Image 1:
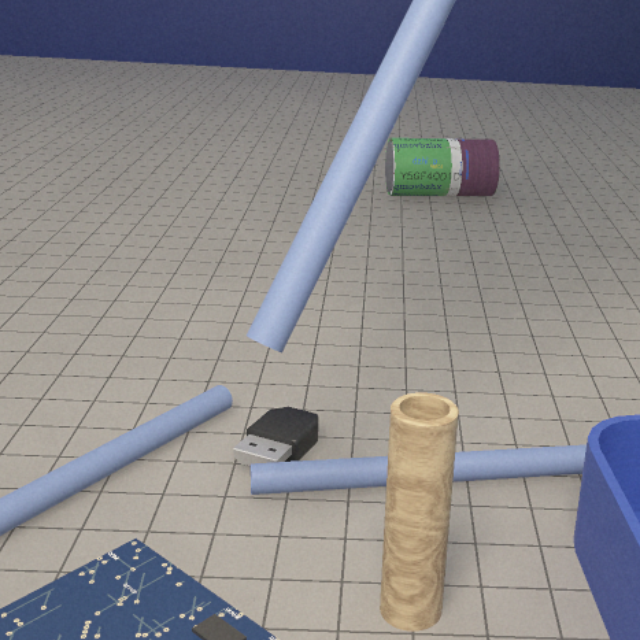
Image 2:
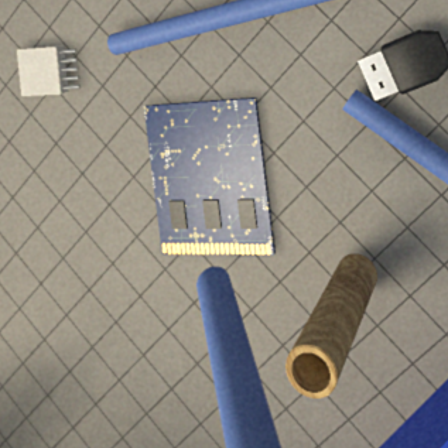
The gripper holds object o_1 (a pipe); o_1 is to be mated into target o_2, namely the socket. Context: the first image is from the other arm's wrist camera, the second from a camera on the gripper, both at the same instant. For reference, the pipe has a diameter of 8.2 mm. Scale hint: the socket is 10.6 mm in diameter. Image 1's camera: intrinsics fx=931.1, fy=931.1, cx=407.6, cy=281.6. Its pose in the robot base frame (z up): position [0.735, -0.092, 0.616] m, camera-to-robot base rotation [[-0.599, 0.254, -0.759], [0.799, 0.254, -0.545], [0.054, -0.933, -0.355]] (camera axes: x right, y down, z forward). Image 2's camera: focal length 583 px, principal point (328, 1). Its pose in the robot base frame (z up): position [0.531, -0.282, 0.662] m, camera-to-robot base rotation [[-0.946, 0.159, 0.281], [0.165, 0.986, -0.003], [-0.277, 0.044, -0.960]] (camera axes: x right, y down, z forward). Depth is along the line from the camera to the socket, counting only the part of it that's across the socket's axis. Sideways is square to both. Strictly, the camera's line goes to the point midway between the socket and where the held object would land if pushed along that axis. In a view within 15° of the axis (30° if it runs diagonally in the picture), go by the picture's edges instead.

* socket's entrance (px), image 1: (424, 407)
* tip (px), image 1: (264, 344)
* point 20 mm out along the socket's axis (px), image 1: (430, 319)
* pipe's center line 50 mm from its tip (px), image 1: (369, 131)
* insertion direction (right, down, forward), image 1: [-0.05, 0.93, 0.36]
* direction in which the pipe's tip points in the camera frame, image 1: [-0.43, 0.90, -0.09]
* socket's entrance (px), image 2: (310, 372)
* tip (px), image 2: (213, 282)
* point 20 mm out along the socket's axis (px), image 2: (283, 430)
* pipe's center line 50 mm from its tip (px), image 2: (248, 425)
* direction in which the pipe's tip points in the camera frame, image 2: [-0.30, -0.02, 0.95]
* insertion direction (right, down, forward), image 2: [0.28, -0.04, 0.96]
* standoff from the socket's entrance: 10.9 mm
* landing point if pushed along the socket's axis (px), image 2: (232, 262)
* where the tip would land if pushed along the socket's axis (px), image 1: (264, 390)
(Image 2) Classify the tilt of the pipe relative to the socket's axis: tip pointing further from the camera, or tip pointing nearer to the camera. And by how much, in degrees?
further, 21 degrees
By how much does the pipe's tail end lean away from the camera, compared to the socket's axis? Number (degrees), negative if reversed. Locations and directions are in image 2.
-21
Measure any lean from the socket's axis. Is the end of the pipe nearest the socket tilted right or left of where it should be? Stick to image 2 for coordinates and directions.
left
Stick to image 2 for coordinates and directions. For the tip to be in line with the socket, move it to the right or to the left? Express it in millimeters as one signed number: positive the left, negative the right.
-32.5
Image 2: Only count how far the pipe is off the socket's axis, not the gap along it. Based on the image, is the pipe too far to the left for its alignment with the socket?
Yes
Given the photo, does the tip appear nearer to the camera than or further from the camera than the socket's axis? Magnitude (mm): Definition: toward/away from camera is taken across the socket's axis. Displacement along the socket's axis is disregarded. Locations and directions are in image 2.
nearer, 10.5 mm
